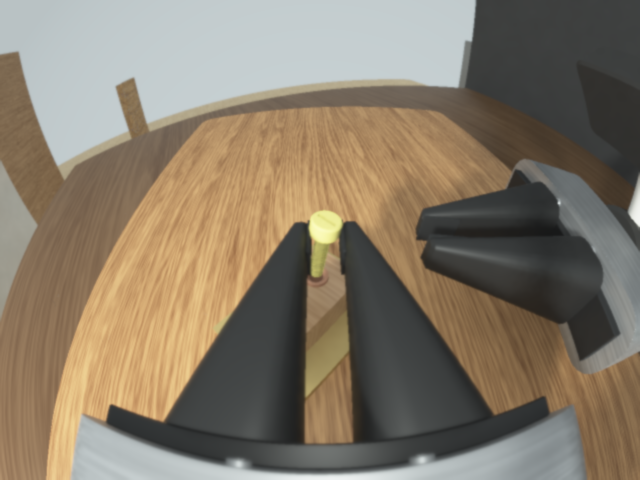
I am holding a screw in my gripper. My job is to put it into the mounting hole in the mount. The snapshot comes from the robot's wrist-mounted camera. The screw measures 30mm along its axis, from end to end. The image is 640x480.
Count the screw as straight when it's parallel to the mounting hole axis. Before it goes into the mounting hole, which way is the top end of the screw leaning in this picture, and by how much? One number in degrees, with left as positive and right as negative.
-9°

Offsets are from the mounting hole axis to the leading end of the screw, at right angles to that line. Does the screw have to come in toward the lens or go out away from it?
out

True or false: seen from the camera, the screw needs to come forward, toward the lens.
False

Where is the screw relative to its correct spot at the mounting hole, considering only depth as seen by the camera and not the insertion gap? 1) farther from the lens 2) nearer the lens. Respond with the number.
2
